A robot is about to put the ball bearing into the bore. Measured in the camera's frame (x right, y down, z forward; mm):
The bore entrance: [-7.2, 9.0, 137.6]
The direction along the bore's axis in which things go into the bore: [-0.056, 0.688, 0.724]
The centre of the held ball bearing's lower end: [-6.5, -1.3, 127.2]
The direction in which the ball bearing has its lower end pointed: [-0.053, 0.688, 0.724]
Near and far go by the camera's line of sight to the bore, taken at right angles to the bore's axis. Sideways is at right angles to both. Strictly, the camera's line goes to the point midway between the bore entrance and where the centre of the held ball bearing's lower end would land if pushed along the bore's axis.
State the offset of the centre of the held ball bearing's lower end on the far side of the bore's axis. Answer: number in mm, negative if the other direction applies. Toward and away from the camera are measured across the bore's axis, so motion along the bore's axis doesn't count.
0

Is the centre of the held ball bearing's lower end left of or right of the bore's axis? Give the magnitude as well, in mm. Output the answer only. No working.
0 mm

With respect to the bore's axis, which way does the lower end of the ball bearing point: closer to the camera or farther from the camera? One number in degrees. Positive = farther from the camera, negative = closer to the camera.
0
